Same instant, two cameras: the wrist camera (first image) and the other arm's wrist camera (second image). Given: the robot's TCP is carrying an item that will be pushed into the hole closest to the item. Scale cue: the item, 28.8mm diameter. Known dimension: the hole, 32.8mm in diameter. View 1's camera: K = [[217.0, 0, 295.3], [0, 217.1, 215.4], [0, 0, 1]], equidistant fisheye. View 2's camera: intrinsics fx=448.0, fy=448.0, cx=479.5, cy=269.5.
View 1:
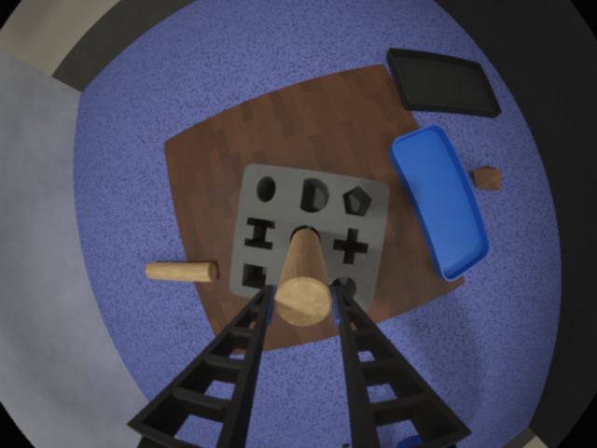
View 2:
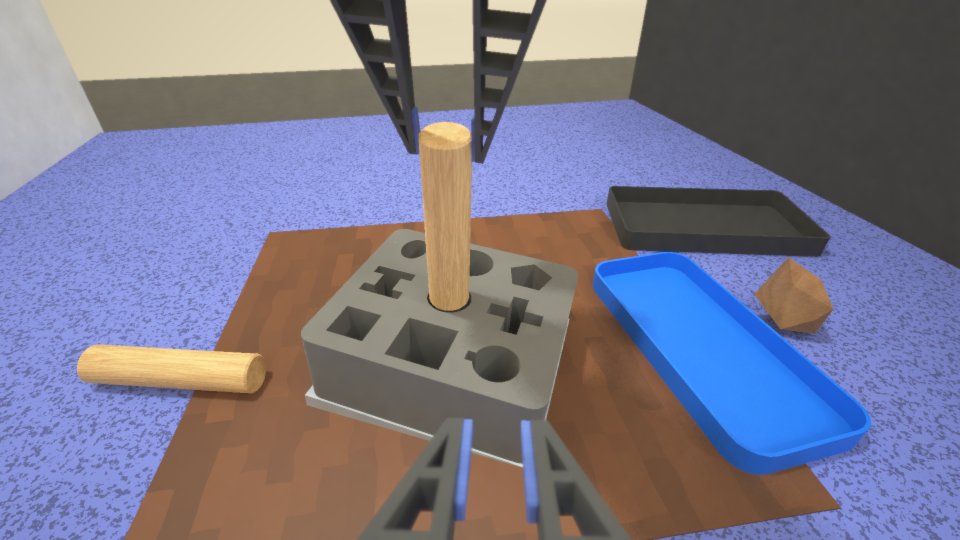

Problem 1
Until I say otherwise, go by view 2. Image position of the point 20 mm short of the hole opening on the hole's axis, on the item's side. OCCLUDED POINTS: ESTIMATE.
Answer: [450, 276]
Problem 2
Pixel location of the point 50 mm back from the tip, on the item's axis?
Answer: [448, 245]
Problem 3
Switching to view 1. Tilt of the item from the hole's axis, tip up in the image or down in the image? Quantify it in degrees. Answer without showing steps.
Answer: up, 9°
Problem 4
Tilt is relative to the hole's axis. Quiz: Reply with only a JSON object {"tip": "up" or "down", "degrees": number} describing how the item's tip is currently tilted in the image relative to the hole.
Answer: {"tip": "up", "degrees": 9}
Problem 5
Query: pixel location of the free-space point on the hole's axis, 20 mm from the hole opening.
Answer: [305, 242]
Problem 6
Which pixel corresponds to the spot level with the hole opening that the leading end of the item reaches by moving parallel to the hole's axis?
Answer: [305, 241]
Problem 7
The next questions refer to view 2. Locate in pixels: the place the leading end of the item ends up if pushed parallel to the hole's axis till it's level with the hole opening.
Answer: [449, 299]
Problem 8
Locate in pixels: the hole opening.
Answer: [449, 297]
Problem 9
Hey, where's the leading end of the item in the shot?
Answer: [449, 296]
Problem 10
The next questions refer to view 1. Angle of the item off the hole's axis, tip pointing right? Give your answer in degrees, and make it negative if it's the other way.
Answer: 0
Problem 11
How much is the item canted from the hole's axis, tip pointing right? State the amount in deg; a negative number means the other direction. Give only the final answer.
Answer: 0
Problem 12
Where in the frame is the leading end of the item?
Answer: [305, 242]
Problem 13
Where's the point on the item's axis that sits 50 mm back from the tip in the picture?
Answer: [304, 256]
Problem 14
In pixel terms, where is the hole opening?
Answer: [305, 240]
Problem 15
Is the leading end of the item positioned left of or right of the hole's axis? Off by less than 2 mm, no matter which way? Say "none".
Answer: none
